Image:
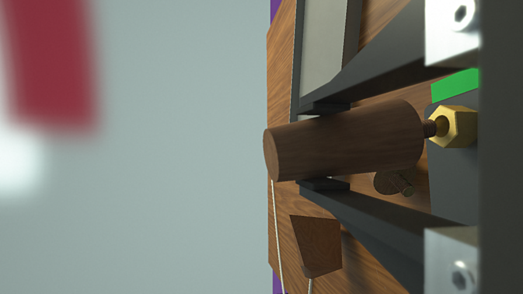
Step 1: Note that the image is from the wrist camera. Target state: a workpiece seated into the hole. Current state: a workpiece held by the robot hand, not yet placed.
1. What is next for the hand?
Swing the workpiece's tail end 9° up in the image and 3° farther from the camera, pivoting on its tip. Move the workpiece 0.9 mm up in the image and 3.0 mm closer to the camera. Then guide it straight in.
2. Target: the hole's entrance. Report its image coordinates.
[441, 126]
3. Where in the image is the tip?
[430, 128]
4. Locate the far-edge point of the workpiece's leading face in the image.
[423, 128]
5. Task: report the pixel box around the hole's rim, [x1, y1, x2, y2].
[432, 115, 449, 137]
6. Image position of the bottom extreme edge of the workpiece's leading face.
[431, 137]
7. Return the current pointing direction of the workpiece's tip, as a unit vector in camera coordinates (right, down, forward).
[0.96, -0.16, 0.23]
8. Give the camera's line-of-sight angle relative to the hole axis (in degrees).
50
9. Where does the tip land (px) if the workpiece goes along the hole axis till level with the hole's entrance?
[435, 128]
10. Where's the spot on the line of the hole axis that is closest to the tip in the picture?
[436, 126]
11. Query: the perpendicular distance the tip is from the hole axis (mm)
3.1
